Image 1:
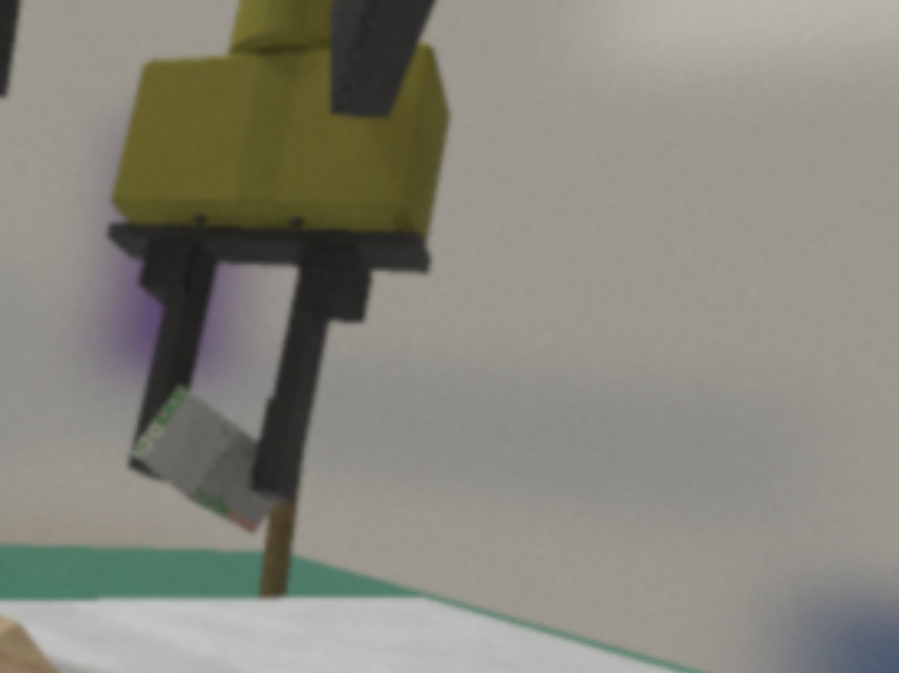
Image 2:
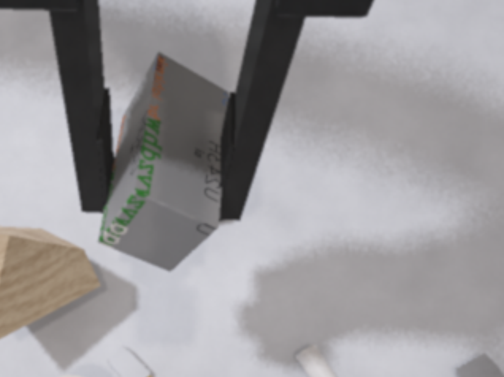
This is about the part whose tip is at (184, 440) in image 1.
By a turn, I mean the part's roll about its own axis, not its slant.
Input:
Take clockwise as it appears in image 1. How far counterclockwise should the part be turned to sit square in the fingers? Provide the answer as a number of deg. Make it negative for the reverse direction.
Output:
26
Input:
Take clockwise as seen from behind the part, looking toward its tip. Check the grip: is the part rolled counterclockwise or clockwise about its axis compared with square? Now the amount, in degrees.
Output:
Counterclockwise, 26 deg
